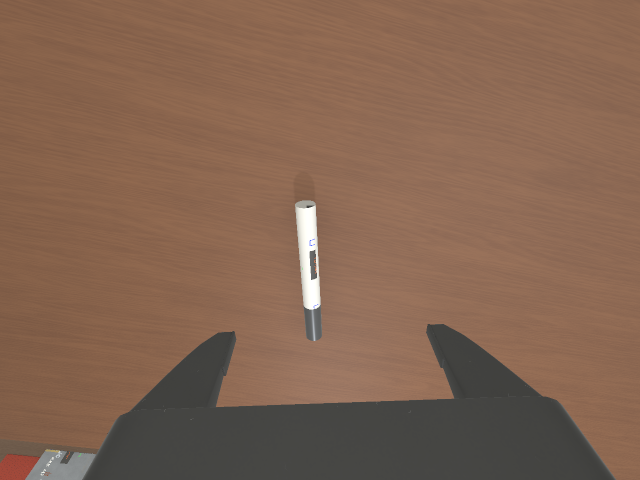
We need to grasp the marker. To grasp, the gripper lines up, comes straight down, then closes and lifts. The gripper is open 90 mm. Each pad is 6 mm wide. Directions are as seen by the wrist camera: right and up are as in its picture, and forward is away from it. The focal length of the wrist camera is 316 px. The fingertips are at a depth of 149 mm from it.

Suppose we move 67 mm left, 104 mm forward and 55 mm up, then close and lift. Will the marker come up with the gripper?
No.
